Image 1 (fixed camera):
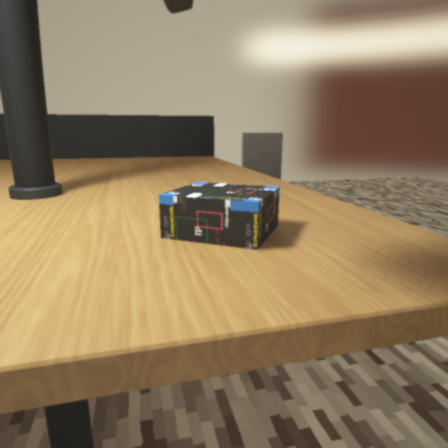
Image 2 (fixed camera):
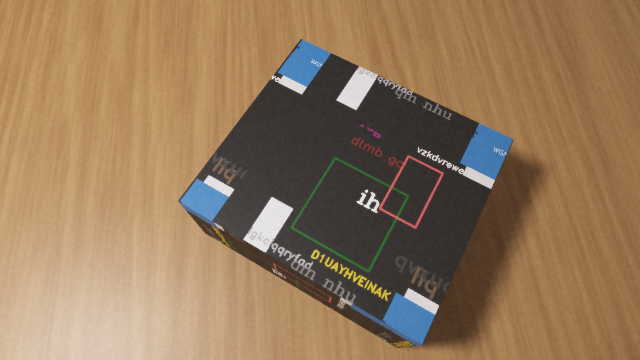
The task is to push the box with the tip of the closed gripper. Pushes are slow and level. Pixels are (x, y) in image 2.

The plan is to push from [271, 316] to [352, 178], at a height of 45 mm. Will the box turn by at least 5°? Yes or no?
No
